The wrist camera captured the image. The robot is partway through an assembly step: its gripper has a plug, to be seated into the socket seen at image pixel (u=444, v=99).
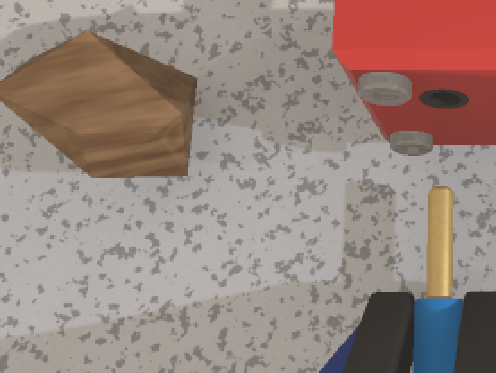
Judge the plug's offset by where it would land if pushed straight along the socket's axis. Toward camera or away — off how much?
20 mm away from the camera.
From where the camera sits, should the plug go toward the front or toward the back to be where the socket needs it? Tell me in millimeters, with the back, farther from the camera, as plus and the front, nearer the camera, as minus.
-20 mm
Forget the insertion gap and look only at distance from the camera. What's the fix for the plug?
Move it toward the camera.
